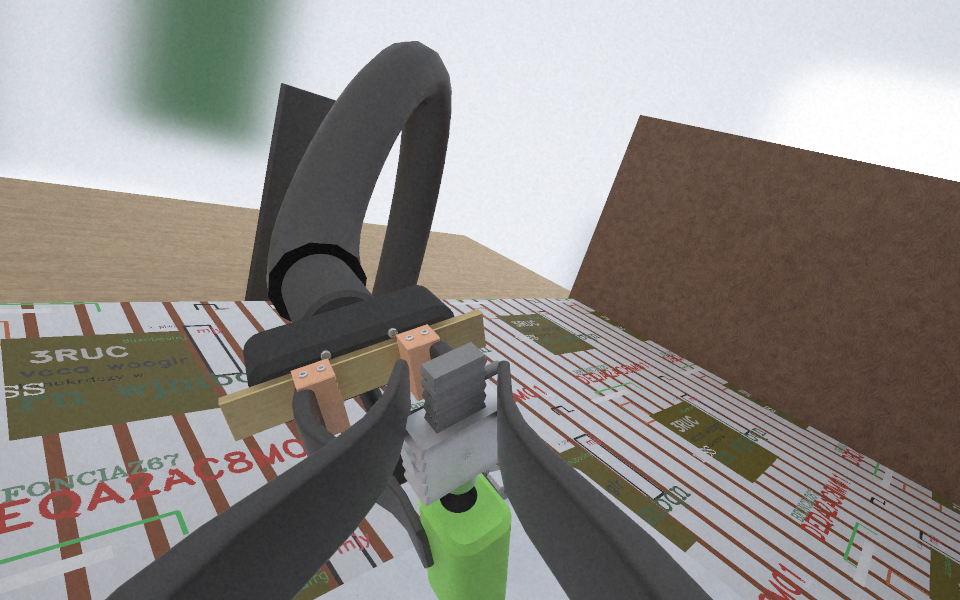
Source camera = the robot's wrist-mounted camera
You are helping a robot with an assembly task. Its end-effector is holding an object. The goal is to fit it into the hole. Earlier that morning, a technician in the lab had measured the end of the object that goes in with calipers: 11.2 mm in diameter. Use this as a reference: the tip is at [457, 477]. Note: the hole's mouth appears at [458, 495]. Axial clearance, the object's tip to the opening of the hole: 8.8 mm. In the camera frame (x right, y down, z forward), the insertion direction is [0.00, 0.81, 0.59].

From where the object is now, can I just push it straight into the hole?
Yes. It's lined up and straight, so push it straight in.
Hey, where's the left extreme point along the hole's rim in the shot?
[439, 496]
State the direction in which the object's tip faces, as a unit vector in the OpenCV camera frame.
[0.00, 0.81, 0.59]
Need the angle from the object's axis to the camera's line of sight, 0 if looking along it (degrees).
34
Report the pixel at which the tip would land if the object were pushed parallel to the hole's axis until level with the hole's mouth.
[458, 495]
